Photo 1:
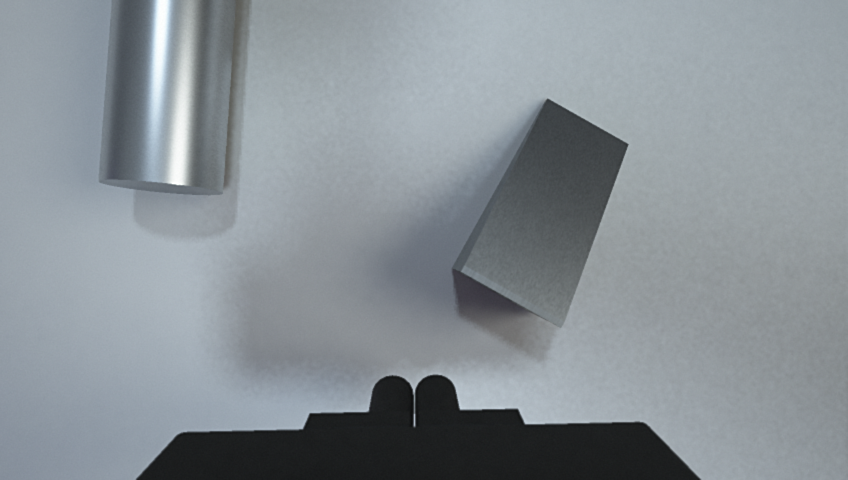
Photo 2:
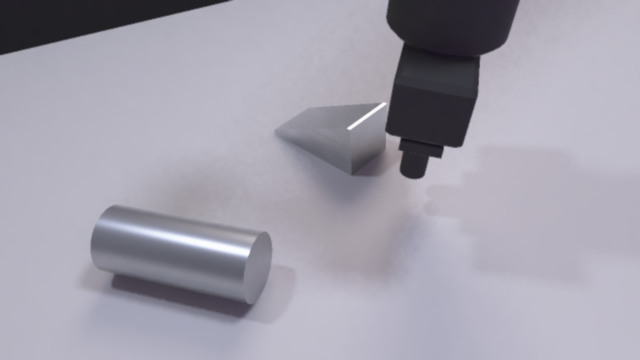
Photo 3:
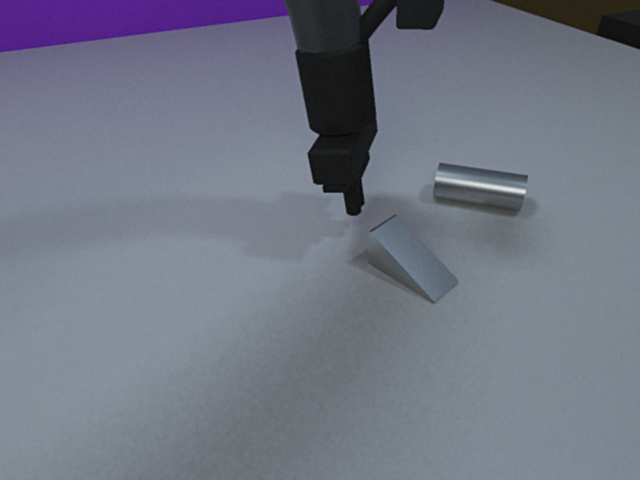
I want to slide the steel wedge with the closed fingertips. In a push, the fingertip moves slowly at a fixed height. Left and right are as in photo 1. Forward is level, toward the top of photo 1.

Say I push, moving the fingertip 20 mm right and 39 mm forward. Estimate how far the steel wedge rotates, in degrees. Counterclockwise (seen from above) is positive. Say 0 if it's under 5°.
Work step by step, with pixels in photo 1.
The push goes from (414, 394) to (480, 264).
In photo 1, it goes mostly up.
The center of mass is at (533, 228). Projected to the push's height, it's at (543, 226).
The push's line passes left of the center of mass.
Pushing up, left of the center of mass, turns it clockwise.
Answer: -6
